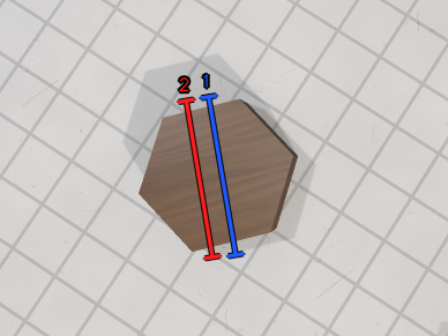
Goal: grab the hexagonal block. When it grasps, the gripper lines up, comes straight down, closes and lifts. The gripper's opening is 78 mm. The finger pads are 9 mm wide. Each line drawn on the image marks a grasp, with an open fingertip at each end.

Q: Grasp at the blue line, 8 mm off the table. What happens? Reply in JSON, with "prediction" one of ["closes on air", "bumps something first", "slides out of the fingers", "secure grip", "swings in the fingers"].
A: {"prediction": "secure grip"}
